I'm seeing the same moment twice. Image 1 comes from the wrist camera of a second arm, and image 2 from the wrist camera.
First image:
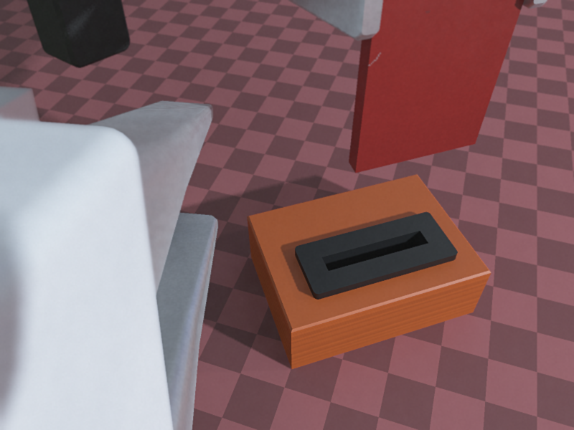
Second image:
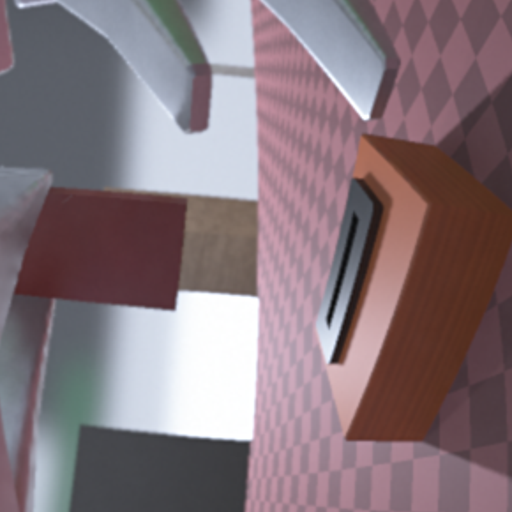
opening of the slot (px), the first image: (375, 250)
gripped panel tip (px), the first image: (412, 153)
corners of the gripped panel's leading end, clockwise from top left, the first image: (348, 162), (466, 134), (474, 144), (355, 173)
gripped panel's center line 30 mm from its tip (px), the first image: (439, 34)
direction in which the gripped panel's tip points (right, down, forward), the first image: [0.02, 0.67, 0.74]
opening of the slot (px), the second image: (341, 273)
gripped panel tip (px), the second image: (182, 257)
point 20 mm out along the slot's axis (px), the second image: (264, 265)
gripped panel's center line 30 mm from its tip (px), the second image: (65, 246)
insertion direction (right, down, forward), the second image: [0.99, 0.09, -0.08]
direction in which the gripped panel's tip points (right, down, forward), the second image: [0.99, 0.10, -0.09]
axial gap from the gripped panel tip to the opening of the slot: 40.3 mm
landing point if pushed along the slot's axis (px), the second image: (335, 271)
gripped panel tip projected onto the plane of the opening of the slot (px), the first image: (389, 260)
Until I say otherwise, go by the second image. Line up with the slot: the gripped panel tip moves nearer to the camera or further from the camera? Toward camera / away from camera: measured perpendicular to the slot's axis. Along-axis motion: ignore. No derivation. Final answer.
nearer
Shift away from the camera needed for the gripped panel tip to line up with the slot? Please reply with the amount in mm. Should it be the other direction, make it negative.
-5.2
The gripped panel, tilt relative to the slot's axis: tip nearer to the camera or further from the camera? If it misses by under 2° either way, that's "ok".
ok
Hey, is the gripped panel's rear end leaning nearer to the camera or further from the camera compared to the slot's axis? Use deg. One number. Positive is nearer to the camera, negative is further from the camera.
-1
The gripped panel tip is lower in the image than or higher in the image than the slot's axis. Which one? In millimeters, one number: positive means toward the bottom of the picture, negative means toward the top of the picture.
-0.3
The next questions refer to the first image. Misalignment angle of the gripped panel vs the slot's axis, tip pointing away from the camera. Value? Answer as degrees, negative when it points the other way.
1
